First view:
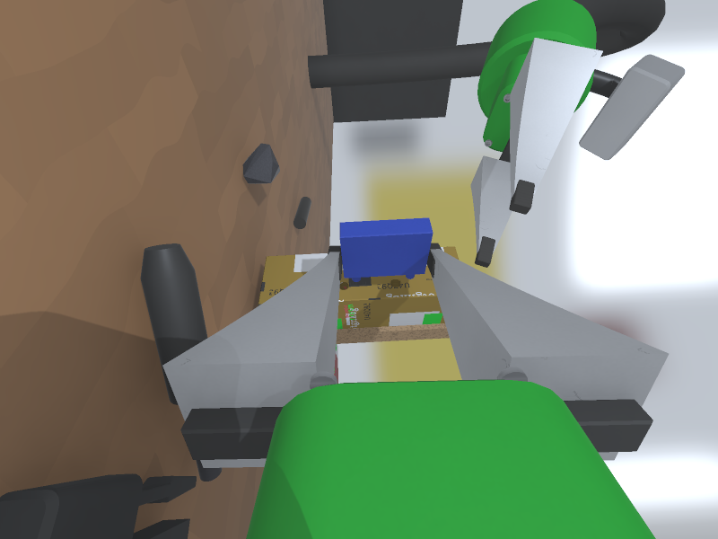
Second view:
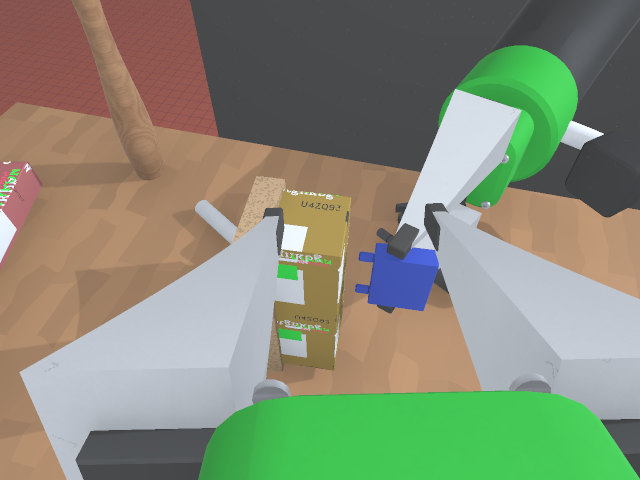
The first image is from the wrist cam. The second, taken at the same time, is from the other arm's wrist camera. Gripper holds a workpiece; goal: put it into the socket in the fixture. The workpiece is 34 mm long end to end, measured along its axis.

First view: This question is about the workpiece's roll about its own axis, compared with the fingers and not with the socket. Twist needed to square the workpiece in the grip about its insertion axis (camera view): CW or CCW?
CW

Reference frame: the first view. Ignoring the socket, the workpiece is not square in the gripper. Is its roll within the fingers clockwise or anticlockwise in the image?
Anticlockwise

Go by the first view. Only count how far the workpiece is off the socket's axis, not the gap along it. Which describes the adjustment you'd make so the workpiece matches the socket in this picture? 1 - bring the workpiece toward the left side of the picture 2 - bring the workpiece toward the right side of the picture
1

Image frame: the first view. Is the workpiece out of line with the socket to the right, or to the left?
right
